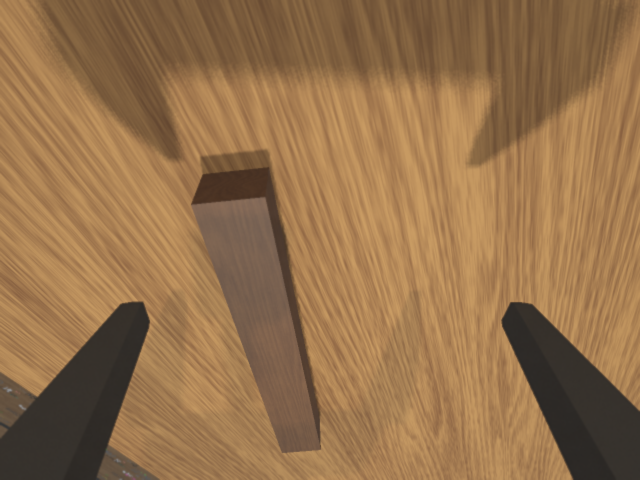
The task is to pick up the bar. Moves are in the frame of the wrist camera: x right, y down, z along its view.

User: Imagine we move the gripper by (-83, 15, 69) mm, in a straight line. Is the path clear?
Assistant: No
